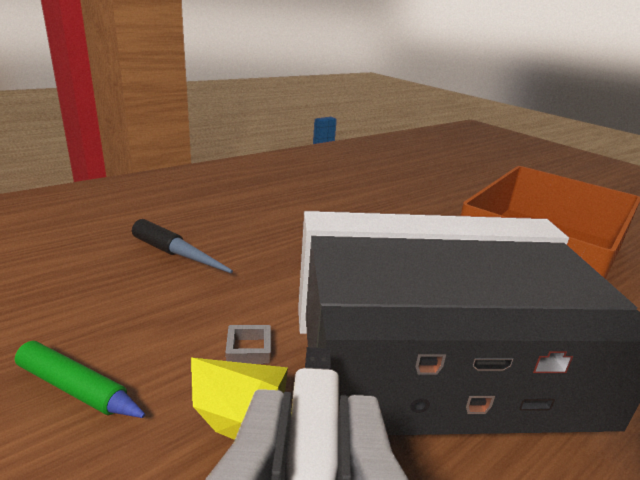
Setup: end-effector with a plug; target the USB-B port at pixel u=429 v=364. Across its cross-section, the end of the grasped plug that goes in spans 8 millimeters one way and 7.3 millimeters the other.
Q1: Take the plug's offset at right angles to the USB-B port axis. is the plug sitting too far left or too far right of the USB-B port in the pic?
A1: too far left

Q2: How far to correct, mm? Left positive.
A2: -37.6 mm

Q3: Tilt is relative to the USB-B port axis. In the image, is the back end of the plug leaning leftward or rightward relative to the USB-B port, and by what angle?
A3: Leftward, 6°

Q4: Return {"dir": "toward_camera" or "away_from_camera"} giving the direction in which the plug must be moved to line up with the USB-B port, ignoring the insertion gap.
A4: {"dir": "away_from_camera"}

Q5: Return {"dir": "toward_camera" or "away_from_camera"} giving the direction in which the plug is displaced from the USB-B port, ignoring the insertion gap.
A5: {"dir": "toward_camera"}

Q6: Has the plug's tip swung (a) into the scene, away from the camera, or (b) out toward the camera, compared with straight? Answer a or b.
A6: a

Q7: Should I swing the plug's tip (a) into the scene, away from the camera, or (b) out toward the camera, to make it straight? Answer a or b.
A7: b
